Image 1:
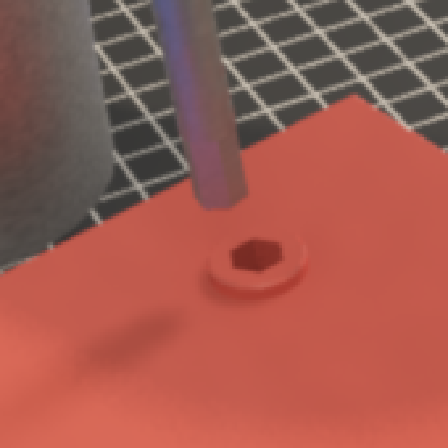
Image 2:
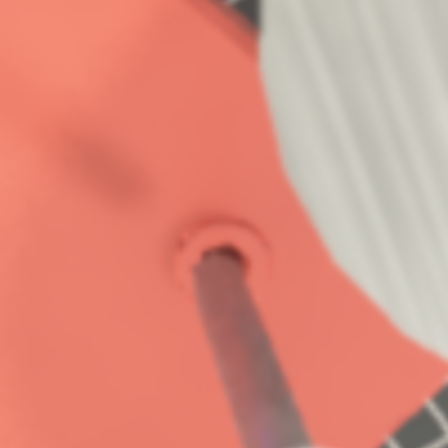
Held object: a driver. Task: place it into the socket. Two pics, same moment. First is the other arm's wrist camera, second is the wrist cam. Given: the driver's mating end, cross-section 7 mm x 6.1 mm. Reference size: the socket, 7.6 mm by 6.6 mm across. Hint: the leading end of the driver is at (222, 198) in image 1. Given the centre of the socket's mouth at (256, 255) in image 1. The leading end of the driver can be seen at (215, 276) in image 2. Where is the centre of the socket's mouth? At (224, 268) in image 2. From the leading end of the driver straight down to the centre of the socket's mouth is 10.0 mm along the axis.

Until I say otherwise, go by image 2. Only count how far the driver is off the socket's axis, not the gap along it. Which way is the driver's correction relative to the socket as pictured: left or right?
Right

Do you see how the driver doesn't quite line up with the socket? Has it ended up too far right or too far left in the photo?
It's ended up too far left.

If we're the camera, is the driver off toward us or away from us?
toward us

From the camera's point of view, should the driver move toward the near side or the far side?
Toward the far side.

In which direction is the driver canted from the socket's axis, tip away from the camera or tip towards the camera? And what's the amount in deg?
away, 3°

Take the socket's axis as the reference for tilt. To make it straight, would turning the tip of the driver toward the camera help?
Yes

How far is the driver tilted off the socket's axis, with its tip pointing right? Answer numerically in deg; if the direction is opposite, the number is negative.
-4

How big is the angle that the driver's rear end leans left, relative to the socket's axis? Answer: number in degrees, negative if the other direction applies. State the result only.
-4

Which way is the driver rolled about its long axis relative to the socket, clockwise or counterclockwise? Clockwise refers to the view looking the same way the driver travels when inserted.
counterclockwise

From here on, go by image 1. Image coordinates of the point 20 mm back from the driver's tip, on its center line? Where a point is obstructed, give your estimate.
(192, 55)

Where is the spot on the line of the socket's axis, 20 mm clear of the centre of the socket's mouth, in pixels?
(234, 124)

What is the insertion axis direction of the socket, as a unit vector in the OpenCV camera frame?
[0.07, 0.72, 0.69]

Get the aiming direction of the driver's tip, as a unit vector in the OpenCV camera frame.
[0.11, 0.77, 0.63]

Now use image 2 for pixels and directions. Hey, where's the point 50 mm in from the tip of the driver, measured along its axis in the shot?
(269, 423)

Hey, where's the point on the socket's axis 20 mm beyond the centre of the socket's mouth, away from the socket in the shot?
(231, 326)

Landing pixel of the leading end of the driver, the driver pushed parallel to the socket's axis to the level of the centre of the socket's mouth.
(212, 249)

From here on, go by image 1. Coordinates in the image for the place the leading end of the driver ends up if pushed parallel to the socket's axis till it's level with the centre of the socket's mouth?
(233, 262)

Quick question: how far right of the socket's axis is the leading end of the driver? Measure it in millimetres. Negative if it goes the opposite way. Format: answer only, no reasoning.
-3.1

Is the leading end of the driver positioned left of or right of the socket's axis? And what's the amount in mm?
left, 3.1 mm
